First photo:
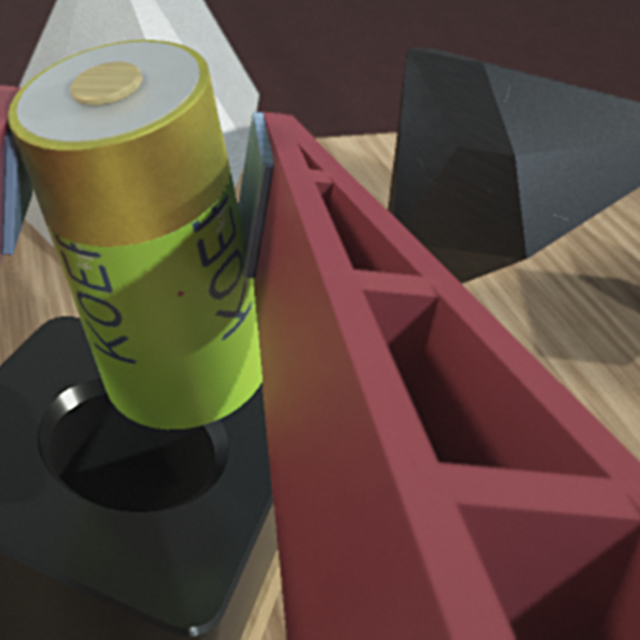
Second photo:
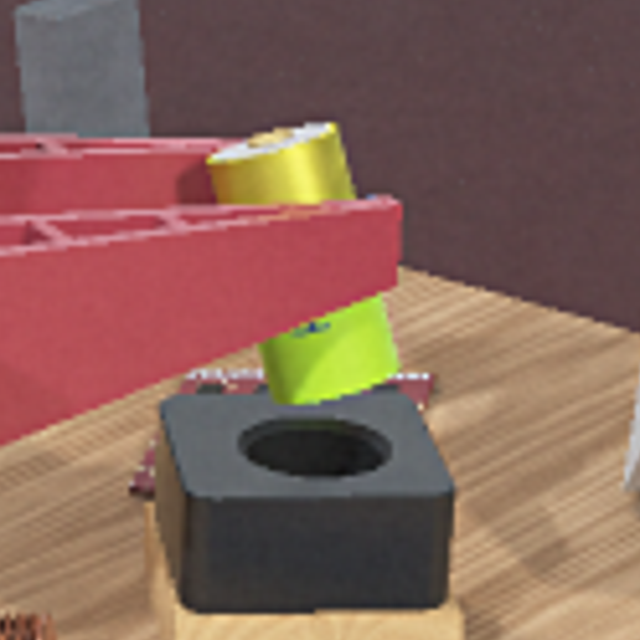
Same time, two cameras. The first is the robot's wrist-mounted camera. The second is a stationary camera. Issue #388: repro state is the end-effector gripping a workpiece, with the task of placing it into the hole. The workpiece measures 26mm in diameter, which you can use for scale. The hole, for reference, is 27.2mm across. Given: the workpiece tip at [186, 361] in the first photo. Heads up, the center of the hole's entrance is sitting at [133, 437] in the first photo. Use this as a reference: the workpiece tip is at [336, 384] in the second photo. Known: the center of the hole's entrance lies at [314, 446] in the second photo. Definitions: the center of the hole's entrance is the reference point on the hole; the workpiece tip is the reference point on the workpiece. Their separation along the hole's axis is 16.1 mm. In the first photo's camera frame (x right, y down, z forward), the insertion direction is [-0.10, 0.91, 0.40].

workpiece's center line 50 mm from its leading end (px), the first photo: [107, 87]
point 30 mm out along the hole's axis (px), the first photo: [151, 281]
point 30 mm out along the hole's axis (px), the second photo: [322, 307]
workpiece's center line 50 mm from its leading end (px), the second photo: [271, 141]
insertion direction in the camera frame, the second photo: [-0.02, 0.93, 0.38]
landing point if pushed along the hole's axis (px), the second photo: [331, 459]
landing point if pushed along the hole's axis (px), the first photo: [175, 442]
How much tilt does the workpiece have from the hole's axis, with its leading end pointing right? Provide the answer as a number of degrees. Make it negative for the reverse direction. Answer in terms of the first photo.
17
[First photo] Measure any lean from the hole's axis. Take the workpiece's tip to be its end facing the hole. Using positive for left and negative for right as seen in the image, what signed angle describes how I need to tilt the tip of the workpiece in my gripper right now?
17°
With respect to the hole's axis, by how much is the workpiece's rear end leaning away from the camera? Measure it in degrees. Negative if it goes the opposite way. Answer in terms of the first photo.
-11
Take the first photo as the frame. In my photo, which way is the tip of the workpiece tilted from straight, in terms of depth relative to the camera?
Away from the camera
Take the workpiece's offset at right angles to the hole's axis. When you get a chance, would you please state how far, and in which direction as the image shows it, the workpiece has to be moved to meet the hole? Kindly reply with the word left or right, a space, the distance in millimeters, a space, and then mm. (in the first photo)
left 6.8 mm
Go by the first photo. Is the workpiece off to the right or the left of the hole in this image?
The right
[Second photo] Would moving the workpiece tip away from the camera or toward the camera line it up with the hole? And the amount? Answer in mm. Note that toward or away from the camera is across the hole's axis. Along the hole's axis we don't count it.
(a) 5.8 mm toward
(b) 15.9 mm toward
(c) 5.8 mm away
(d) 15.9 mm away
c
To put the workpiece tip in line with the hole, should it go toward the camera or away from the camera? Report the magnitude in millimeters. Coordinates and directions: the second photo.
away, 5.8 mm
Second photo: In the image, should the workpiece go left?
Yes
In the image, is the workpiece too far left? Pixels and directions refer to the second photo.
No
